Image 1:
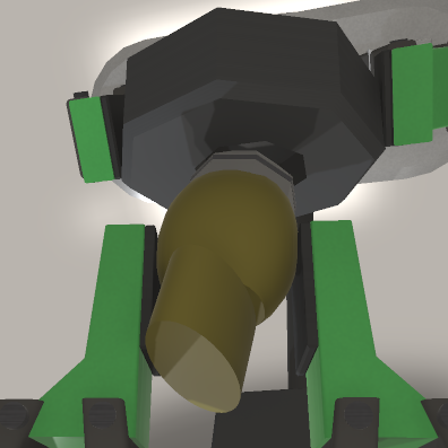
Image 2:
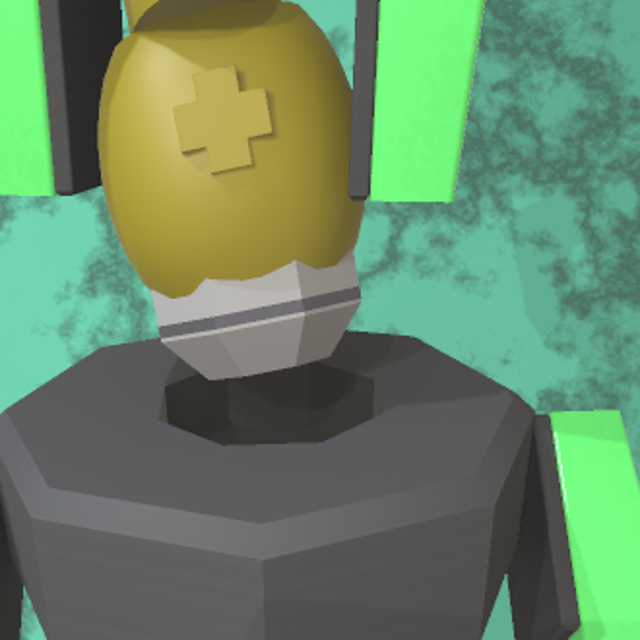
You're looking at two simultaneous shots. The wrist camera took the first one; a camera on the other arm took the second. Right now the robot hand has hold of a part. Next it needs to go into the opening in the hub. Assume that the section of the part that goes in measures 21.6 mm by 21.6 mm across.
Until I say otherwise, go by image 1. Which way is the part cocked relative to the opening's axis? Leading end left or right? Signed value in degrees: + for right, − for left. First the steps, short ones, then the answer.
Leading end at (248, 173)
30 mm back along its center line: (218, 286)
If it were straight, that would be at (249, 304)
The difference has a component of 30.1 px left
At about 5.02 px/mm, that's 30.1 / 5.02 = 6.0 mm
Its rear end leans asin(6.0 / 30) = 12° that way, so its leading end points right
Answer: +12
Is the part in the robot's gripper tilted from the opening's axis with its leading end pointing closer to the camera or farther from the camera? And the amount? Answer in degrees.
Farther, 14°
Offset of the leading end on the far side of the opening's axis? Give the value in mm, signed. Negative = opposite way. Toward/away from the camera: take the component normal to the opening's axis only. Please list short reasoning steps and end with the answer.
Image 1: leading end at (248, 173), opening at (251, 173)
Image 2: leading end at (269, 366), opening at (270, 399)
Let g be the gap along the axis, d the offset away from image 1's camera, and s the offset to the right in image 1
s ≈ -0.6 mm
In image 1 it looks 0.2 mm out along the axis: 0.87 g + 0.5 d = 0.2
In image 2 it looks 3.6 mm out along the axis: 0.93 g - 0.37 d - 0.06 s = 3.6
Solving: g = 2.4 mm, d = -3.7 mm
Answer: -3.7
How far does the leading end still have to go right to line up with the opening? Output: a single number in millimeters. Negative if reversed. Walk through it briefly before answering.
Leading end at (248, 173), opening at (251, 173)
Gap along the axis ≈ 2.3 mm
Pushed straight in, it lands at (248, 164)
Its miss has a component of 2.7 px left
Scale that way ≈ 4.51 px/mm
Offset = 2.7 / 4.51 = 0.6 mm
Answer: +0.6
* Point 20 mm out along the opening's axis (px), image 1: (252, 255)
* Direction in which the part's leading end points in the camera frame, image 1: [0.24, -0.85, 0.47]
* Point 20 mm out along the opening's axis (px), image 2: (266, 209)
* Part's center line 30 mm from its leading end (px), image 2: (216, 77)
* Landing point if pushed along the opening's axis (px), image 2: (269, 386)
